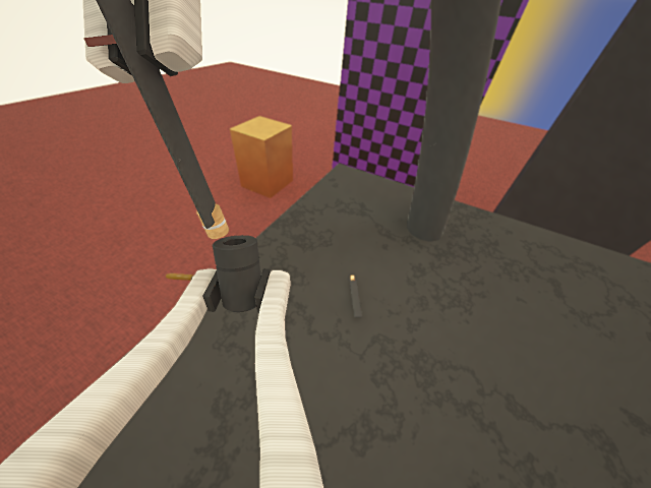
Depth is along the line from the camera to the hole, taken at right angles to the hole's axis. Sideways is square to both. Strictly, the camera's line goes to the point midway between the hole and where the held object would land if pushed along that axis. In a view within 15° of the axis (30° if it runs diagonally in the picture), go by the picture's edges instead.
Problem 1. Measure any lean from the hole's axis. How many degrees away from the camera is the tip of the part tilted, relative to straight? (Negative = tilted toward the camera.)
16°

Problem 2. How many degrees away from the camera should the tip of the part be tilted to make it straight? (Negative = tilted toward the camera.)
-16°

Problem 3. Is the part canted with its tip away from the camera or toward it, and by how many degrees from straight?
Tip away from the camera, 16°

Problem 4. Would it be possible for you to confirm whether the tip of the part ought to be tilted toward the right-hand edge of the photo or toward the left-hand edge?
It ought to be tilted toward the left-hand edge.

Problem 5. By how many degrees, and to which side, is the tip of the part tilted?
12° to the right

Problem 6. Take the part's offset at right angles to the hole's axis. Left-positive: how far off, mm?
4.6 mm

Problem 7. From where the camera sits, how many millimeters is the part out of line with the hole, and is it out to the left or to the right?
4.6 mm, to the left

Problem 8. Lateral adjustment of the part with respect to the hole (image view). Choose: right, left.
Right
